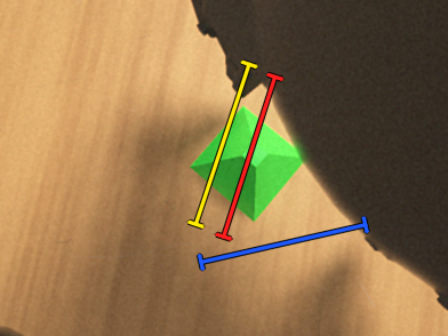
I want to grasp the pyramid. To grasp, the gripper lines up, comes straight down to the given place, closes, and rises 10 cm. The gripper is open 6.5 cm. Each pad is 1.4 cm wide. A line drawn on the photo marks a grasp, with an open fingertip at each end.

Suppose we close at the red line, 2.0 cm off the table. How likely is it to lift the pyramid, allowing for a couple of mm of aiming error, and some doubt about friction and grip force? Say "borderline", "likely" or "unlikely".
unlikely
